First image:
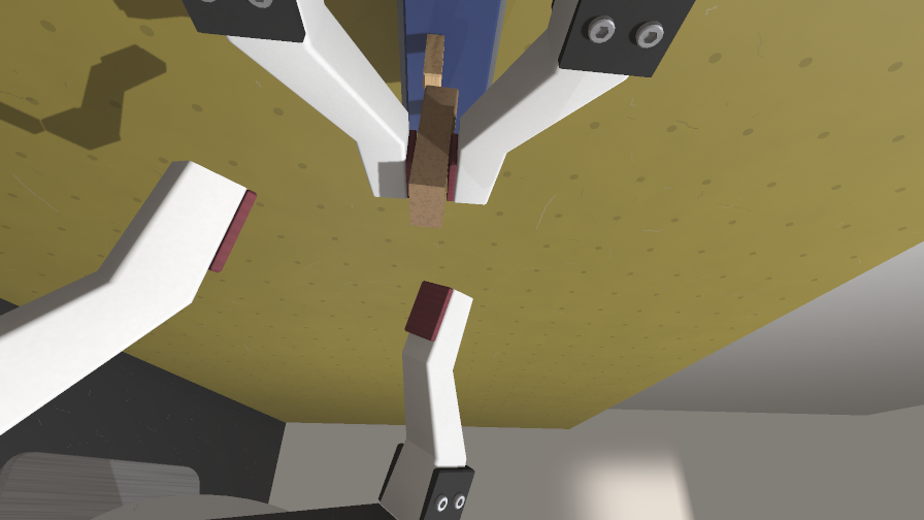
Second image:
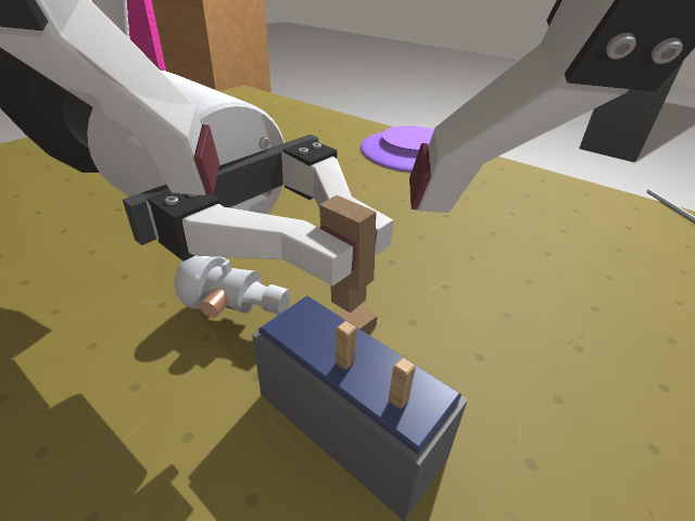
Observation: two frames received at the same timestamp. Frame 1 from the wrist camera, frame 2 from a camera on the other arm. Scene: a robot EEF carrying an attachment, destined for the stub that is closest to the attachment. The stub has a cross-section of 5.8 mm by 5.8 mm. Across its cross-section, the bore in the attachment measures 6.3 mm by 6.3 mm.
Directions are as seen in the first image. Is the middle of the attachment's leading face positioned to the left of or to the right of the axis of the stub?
right

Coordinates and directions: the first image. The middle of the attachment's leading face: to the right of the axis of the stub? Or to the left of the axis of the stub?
right

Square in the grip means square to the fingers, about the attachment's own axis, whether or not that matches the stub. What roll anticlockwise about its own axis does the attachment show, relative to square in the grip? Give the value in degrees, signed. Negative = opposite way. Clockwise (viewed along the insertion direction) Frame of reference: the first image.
0

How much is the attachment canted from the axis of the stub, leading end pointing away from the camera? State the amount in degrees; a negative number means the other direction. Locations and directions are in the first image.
+1

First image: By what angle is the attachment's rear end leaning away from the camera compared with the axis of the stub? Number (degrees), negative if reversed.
-1

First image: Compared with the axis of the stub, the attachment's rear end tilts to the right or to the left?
left

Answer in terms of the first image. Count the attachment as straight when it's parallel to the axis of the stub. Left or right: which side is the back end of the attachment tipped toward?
Left

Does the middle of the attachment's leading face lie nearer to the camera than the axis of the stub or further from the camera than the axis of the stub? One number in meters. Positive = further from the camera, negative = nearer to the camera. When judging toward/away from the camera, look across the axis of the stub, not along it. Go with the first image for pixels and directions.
-0.0022

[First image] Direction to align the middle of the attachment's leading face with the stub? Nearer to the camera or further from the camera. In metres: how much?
0.0022 m further

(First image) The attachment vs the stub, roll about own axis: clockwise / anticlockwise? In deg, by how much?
0°

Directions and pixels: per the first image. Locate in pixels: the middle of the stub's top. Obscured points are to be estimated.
x=432, y=82

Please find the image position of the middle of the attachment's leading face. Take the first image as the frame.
x=441, y=100

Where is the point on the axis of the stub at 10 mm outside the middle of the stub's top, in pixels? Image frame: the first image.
x=430, y=104

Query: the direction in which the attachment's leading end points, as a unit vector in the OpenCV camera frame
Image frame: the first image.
[0.06, -0.85, 0.52]

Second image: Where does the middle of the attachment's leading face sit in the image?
x=348, y=300

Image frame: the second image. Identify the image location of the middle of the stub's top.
x=346, y=327

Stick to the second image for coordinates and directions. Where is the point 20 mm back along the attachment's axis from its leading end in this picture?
x=348, y=259

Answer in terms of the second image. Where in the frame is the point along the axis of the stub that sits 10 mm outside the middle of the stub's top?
x=347, y=308

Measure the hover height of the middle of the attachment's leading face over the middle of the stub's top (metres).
0.0102

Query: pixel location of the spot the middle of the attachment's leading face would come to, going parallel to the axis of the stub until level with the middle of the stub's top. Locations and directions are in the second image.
x=347, y=319

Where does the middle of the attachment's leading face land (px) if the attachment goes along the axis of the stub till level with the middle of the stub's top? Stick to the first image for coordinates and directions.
x=443, y=78
